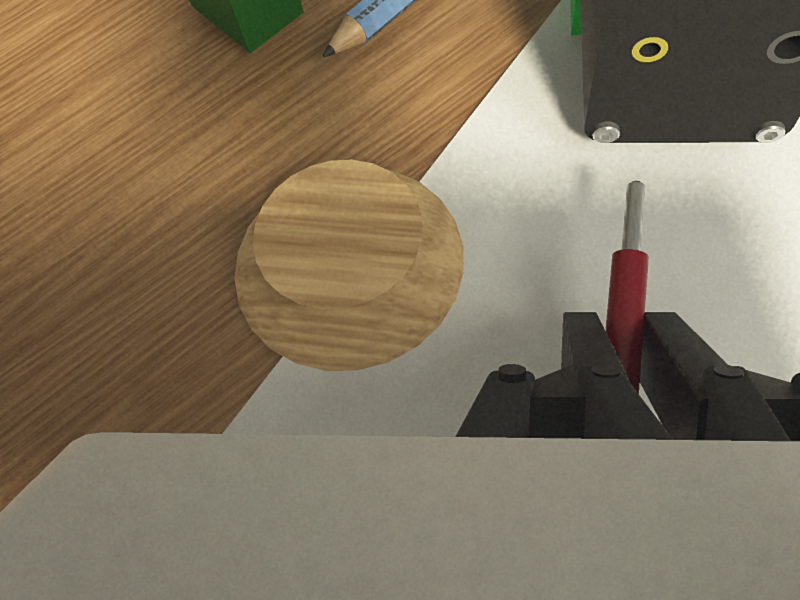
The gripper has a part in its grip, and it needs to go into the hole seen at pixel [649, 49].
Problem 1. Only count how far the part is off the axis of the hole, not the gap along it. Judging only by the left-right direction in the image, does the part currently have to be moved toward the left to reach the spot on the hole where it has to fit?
No
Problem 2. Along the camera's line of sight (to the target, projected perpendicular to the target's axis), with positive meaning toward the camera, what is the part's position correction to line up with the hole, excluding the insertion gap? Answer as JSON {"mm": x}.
{"mm": 14}
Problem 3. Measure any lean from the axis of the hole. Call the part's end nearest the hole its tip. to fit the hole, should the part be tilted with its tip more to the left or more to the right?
left
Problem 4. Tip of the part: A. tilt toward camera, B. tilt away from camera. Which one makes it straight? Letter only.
B
